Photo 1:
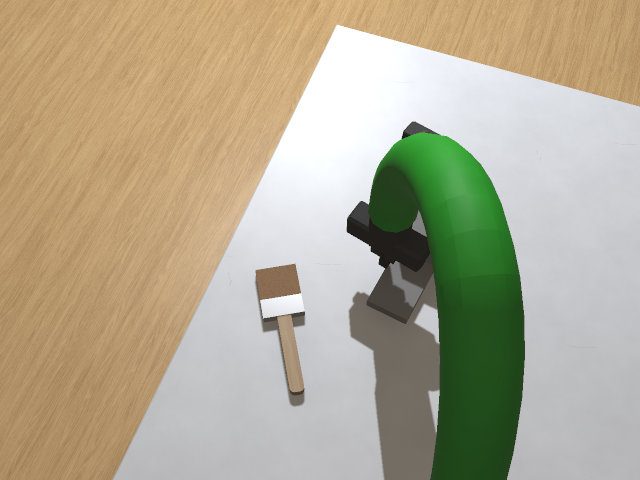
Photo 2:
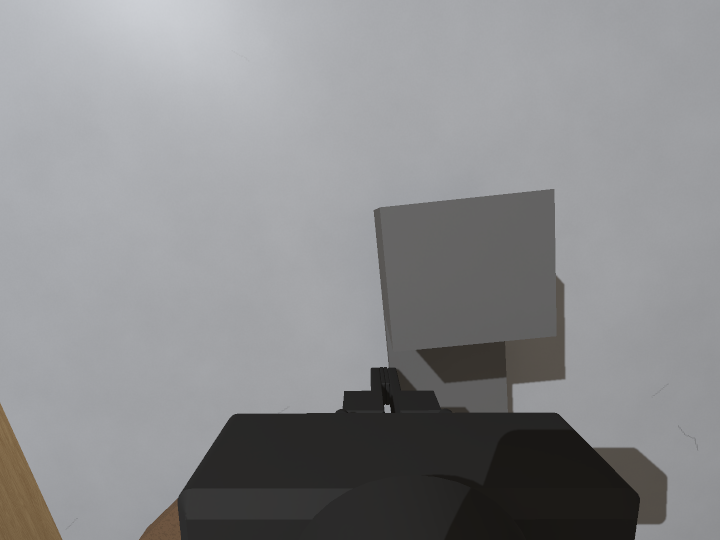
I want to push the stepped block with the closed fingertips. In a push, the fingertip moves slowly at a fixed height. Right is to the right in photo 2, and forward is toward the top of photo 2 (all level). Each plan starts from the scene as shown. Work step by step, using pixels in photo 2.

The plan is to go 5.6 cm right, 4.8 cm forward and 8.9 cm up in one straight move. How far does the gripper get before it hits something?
Path of the gripper's tip: (383, 376) to (685, 357)
Height above the table: 1.6 cm to 10.4 cm
Nothing is in the way.
Answer: All the way

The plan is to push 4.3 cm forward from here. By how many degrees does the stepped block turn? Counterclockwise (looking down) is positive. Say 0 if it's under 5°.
Center of mass: (447, 304)
Path: (383, 376) to (383, 289)
Looking along the push, its line passes 2.8 cm left of the center of mass.
Pushing on the left turns it clockwise.
Answer: -13

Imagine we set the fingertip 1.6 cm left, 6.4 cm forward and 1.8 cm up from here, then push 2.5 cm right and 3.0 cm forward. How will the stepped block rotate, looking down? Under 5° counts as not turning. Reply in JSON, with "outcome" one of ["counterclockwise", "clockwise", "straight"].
Center of mass: (447, 304)
Path: (348, 250) to (410, 174)
Looking along the push, its line passes 5.0 cm left of the center of mass.
Pushing on the left turns it clockwise.
Answer: {"outcome": "clockwise"}
